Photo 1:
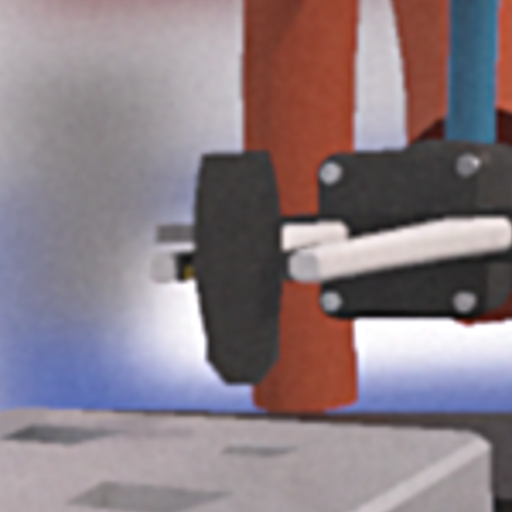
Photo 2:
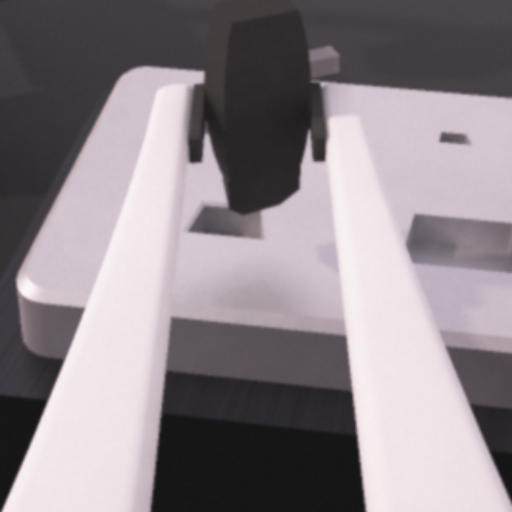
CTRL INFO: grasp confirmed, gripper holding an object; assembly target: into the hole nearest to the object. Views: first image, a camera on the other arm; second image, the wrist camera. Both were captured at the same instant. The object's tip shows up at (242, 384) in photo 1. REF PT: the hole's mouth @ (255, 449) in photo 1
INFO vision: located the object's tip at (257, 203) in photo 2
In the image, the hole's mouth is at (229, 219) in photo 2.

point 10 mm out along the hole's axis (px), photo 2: (230, 177)
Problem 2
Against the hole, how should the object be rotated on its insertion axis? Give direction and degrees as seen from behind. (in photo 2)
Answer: Clockwise 29°
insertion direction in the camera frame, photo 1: [0.08, 0.97, 0.24]
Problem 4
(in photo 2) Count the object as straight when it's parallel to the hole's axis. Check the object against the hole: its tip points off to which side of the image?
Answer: Right
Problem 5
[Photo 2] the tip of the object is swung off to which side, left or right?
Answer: right
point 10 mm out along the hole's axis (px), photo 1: (251, 393)
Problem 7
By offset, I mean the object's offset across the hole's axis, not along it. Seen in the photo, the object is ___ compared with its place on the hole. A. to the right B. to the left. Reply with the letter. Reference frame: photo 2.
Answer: A
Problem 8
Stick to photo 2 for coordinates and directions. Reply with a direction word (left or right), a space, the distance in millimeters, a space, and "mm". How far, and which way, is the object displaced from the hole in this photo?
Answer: right 5 mm
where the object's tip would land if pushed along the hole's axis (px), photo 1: (245, 438)
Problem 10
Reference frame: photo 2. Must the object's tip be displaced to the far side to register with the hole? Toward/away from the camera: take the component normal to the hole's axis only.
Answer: yes
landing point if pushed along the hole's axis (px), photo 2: (256, 247)
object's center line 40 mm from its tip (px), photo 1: (236, 156)
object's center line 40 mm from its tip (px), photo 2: (256, 10)
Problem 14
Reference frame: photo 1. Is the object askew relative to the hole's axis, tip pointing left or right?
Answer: left
